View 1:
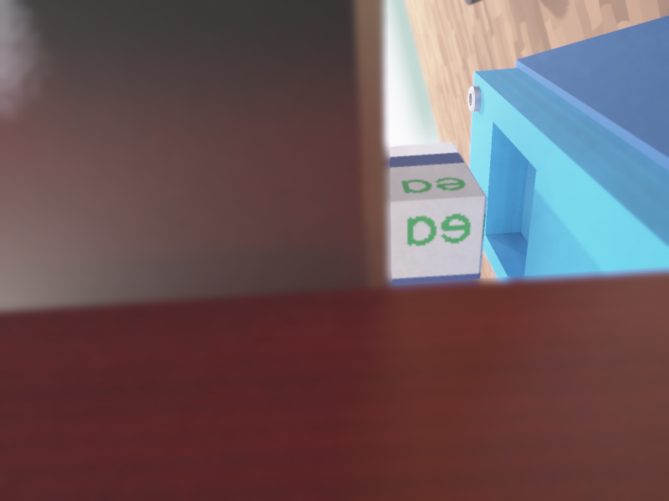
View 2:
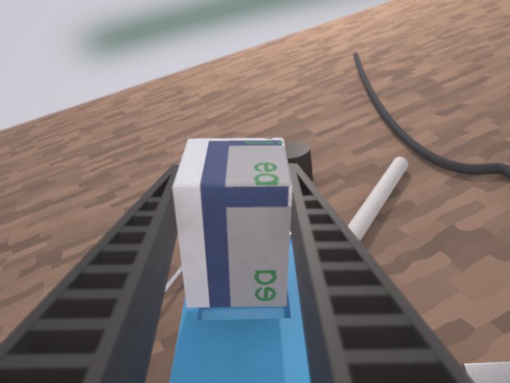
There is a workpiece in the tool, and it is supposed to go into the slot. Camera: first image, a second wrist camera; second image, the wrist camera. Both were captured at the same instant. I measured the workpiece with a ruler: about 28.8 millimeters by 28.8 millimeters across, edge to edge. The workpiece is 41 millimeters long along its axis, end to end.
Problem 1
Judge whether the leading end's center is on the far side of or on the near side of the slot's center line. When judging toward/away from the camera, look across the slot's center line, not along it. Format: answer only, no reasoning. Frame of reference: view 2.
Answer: near side
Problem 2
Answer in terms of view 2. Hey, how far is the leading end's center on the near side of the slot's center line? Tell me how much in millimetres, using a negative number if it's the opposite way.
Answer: 5
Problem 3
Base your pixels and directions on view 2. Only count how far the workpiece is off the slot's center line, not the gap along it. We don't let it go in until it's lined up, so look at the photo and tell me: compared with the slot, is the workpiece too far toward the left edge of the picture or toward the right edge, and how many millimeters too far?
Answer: Toward the left edge, 2 mm
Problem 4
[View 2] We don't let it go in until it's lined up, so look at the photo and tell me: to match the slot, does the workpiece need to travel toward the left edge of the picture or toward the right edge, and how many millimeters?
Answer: Toward the right edge, 2 mm
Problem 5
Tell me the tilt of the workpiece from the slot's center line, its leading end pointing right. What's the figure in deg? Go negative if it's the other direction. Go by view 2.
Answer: -1
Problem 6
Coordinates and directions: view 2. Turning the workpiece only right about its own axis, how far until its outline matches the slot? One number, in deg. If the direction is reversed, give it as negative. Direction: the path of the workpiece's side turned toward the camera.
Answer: 0
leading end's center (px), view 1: (465, 229)
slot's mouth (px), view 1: (506, 207)
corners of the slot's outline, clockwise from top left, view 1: (492, 121), (536, 169), (521, 301), (485, 234)
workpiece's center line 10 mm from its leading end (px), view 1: (418, 232)
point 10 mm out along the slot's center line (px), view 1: (460, 211)
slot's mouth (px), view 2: (244, 286)
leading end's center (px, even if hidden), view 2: (237, 274)
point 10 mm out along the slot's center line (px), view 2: (243, 263)
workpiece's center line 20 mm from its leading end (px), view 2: (236, 222)
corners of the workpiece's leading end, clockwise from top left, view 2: (198, 248), (278, 247), (284, 306), (189, 307)
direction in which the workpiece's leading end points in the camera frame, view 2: [0.00, 0.86, 0.50]
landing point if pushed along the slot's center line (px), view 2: (239, 297)
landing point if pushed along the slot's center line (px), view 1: (513, 226)
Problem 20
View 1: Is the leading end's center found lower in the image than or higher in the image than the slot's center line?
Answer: lower
